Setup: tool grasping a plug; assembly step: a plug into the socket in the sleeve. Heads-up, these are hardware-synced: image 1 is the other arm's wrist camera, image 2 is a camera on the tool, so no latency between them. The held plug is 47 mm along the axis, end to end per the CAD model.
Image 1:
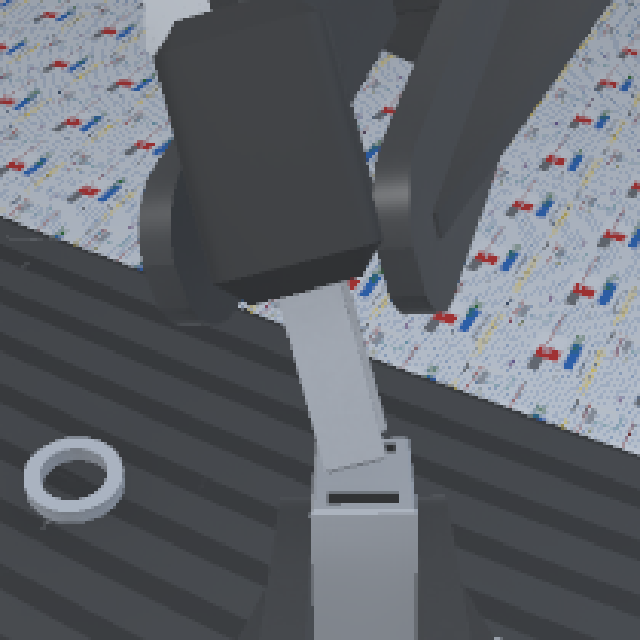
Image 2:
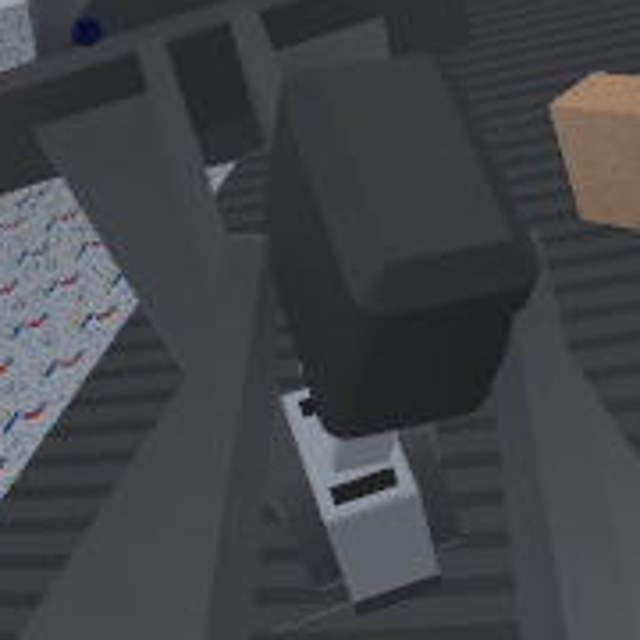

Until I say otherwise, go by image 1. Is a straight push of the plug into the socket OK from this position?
Not yet. Swing the plug's back end 14° right and 11° to the near side, pivoting on its tip. Shift the plug 0.17 cm to the far side. Then push it straight in.
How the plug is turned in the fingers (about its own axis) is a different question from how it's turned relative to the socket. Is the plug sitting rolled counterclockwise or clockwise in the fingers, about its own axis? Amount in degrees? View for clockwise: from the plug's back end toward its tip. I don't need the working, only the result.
Counterclockwise, 17°
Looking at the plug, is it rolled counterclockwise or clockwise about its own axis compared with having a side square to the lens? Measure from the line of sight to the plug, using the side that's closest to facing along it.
Clockwise
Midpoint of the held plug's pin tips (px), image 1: (358,450)
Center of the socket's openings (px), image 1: (363,471)
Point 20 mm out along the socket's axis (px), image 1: (360,294)
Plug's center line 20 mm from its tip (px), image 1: (309,268)
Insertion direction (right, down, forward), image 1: [0.01, 0.96, 0.27]
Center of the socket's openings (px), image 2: (347,442)
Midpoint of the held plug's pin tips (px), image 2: (342,413)
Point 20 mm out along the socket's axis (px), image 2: (315,336)
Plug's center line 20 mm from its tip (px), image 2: (367,319)
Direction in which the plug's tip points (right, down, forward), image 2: [-0.13, 0.70, 0.70]
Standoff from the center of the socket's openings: 0.32 cm
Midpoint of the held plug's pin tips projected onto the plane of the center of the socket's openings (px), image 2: (346,429)
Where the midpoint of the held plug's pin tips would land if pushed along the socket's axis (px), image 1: (358,478)
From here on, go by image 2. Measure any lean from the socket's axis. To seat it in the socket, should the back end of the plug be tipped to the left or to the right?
left
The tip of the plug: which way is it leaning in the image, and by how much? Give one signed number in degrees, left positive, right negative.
15°
